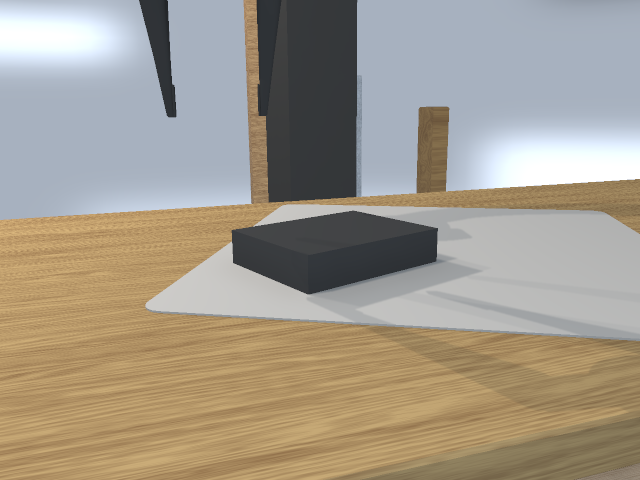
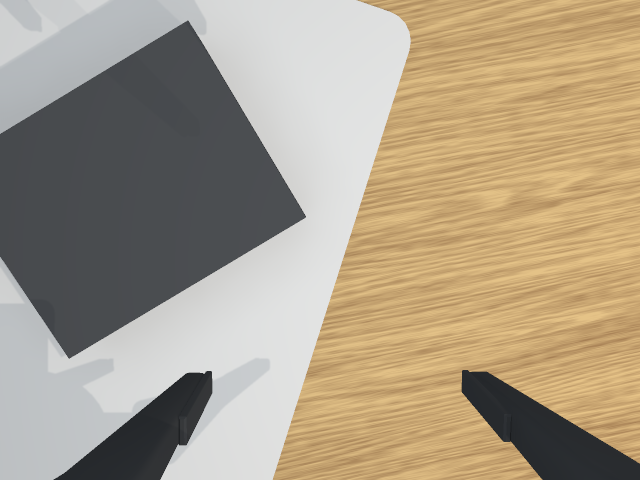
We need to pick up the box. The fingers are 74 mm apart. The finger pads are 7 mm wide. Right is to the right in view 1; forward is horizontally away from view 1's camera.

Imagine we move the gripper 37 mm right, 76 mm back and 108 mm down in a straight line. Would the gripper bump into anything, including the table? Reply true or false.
true
